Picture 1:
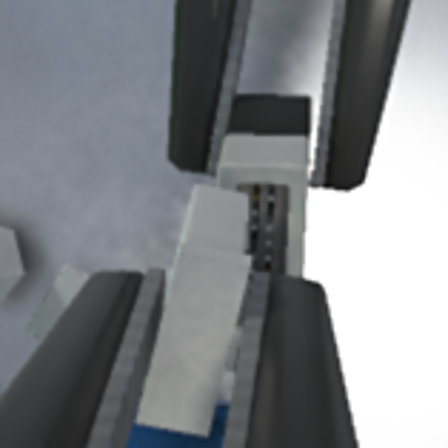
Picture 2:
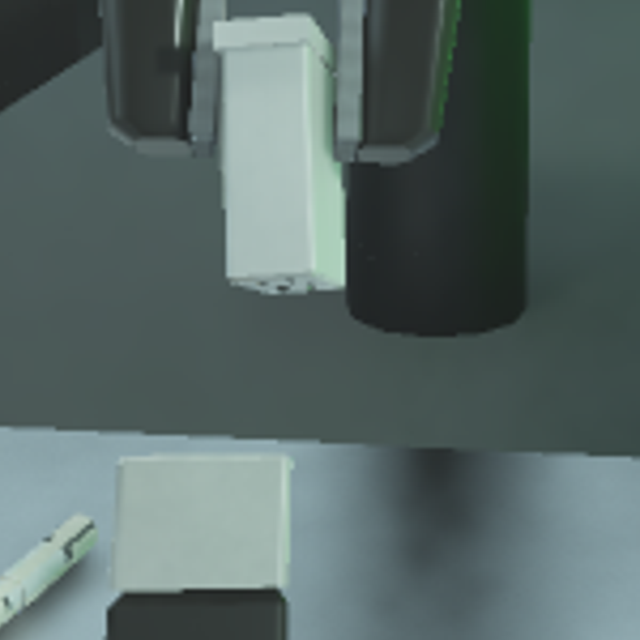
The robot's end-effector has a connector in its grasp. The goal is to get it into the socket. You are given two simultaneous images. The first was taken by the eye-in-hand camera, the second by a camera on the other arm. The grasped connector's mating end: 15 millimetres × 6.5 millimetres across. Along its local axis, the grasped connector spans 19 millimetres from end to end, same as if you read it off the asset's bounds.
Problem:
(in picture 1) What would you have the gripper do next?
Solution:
Swing the connector's tail end 3° left and 5° to the far side, pivoting on its leading end. Roll it 12° counterclockwise, as seen from its tail end. Shift the connector 6 mm right and 5 mm to the far side. Then push it straight in.
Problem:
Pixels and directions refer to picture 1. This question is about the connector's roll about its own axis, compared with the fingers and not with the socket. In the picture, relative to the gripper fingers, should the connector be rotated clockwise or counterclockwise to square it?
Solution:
It should be rotated counterclockwise.
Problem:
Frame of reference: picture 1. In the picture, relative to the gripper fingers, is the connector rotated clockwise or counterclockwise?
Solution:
It's rotated clockwise.
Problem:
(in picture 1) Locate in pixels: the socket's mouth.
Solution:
[260, 241]
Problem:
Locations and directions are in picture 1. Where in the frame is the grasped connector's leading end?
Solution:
[206, 252]
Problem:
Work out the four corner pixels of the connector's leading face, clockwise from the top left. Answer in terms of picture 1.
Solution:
[194, 181], [249, 193], [217, 322], [161, 311]
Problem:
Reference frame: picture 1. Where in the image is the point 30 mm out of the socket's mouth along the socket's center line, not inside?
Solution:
[238, 408]
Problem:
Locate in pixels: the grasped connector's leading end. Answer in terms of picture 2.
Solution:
[290, 285]
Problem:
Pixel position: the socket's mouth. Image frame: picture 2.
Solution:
[208, 461]
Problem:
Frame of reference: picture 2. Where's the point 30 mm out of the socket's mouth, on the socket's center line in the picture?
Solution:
[225, 76]
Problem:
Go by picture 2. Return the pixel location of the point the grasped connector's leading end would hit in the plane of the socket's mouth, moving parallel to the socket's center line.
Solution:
[286, 456]
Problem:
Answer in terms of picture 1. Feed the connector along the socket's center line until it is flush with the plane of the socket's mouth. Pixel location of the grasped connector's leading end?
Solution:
[218, 199]
